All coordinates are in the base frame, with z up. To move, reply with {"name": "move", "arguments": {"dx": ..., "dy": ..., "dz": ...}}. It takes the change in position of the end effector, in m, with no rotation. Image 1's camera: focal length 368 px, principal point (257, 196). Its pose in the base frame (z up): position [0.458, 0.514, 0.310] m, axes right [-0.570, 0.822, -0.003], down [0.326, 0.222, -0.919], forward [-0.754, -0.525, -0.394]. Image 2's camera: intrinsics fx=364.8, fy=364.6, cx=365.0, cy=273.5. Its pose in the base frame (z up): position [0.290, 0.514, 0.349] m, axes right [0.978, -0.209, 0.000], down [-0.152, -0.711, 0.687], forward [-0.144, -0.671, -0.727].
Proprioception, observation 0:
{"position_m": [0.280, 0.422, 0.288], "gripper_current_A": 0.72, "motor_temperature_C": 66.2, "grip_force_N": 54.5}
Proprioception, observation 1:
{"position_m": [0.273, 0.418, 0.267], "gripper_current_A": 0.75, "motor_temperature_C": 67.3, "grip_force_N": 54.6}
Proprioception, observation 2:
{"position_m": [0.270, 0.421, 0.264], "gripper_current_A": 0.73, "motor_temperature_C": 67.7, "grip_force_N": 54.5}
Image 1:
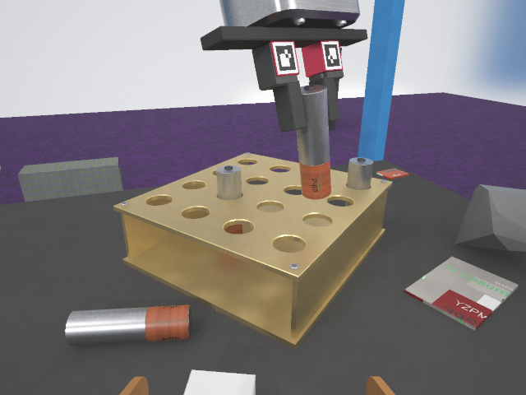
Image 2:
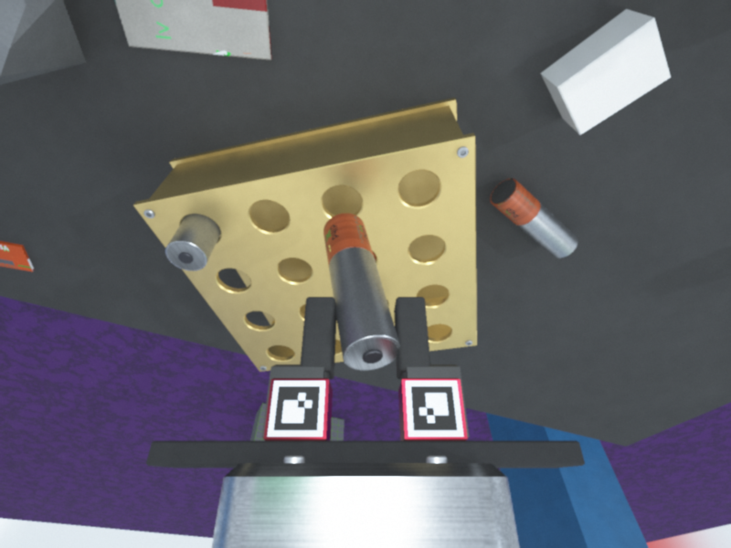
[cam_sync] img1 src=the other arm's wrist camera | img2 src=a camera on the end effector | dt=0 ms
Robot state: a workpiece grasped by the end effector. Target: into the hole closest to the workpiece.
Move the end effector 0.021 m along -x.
{"name": "move", "arguments": {"dx": -0.021, "dy": 0.000, "dz": 0.000}}
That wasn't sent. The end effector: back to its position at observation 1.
{"name": "move", "arguments": {"dx": 0.003, "dy": -0.003, "dz": 0.003}}
